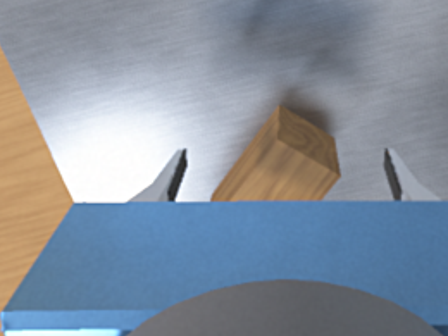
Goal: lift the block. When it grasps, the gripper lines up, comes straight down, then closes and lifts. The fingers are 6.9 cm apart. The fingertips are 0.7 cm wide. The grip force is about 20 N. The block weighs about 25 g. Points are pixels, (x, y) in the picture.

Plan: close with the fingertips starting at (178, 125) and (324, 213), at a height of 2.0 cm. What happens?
It's held firmly, and lifts cleanly.
